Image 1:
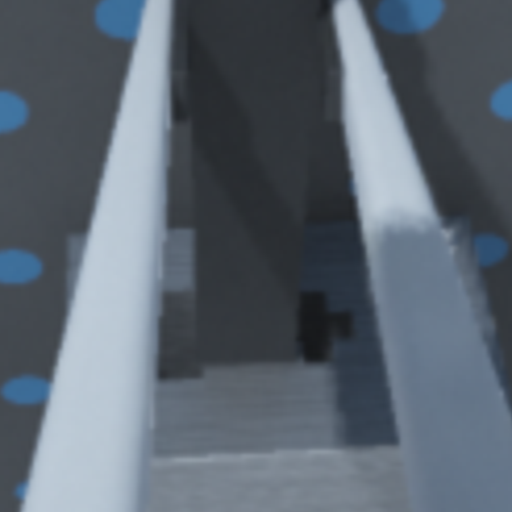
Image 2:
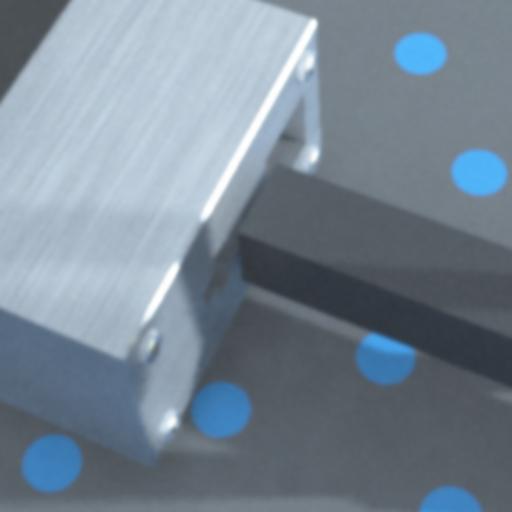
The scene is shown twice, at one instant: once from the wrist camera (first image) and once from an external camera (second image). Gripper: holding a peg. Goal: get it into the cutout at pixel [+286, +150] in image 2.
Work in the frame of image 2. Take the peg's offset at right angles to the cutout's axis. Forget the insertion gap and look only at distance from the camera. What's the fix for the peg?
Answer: Move it away from the camera.
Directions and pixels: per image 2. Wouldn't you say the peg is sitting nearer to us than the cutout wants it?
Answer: Yes
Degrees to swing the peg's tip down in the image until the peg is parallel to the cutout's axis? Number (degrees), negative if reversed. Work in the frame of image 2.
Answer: 0
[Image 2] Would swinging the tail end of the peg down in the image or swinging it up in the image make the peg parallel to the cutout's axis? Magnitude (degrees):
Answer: 0°
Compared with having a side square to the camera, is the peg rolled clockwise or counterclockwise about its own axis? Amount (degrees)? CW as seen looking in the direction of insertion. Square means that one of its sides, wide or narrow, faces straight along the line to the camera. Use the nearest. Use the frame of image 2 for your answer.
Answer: 30° clockwise
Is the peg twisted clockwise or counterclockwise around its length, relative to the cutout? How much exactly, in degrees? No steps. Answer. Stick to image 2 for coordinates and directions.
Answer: 3° clockwise
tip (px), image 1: (244, 319)
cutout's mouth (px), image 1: (153, 335)
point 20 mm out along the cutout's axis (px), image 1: (149, 259)
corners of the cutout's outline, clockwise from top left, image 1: (105, 294), (200, 289), (204, 378), (103, 384)
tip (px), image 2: (259, 222)
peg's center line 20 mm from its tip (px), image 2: (373, 265)
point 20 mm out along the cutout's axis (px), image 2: (398, 191)
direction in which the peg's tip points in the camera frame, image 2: [-0.89, -0.31, 0.32]
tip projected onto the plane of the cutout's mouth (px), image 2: (251, 219)
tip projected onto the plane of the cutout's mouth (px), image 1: (244, 325)
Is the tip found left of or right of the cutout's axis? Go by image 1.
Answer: right
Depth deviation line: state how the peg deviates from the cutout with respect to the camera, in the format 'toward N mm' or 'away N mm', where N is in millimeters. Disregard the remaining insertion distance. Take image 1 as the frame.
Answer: away 1 mm
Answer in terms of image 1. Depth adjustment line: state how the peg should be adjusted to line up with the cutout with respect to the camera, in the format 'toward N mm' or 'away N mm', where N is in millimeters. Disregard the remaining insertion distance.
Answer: toward 1 mm
